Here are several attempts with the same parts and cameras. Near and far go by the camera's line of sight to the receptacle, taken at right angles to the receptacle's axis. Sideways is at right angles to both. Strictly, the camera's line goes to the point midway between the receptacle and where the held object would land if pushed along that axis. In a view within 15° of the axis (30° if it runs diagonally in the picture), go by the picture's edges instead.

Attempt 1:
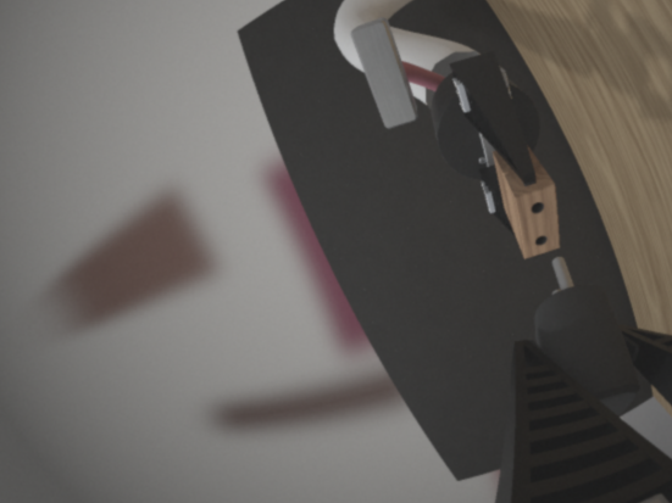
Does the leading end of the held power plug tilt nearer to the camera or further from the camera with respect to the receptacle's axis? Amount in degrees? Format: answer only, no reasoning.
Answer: 0°
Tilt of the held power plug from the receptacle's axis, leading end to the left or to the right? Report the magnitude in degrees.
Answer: 4° right
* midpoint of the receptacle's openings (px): (539, 225)
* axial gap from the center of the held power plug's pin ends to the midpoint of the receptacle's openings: 29.1 mm

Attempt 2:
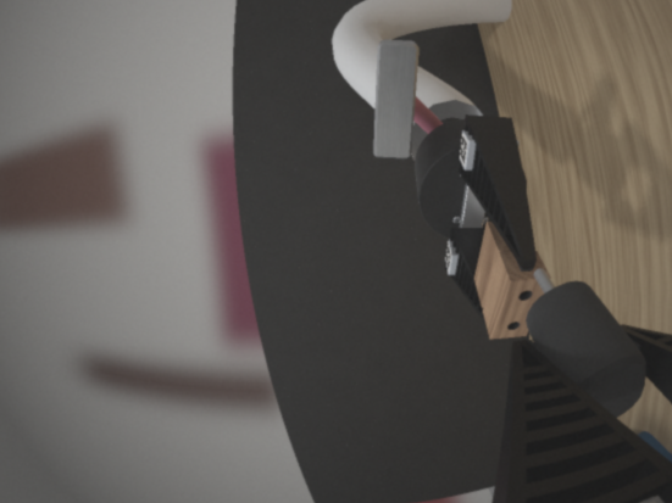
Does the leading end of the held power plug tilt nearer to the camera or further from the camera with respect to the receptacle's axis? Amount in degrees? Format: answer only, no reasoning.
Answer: 7° further
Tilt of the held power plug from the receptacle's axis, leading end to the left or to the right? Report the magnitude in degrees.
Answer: 4° left
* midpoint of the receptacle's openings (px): (519, 311)
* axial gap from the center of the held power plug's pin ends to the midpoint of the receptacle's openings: 5.1 mm

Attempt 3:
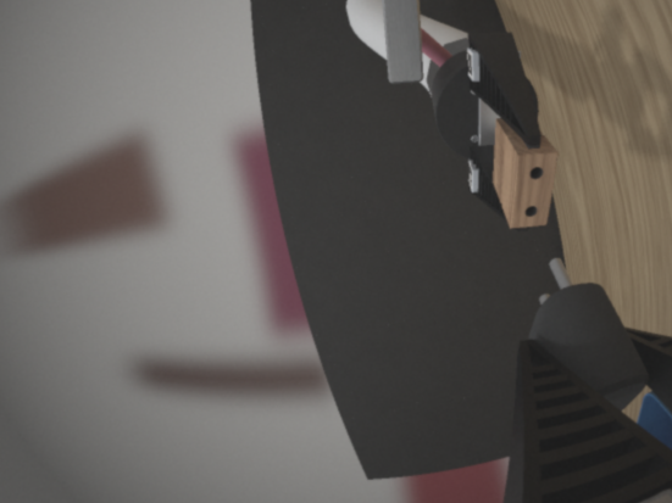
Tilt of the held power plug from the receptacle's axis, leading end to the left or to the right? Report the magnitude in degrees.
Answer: 2° left
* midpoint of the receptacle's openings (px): (533, 193)
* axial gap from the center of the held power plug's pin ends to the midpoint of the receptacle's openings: 35.0 mm
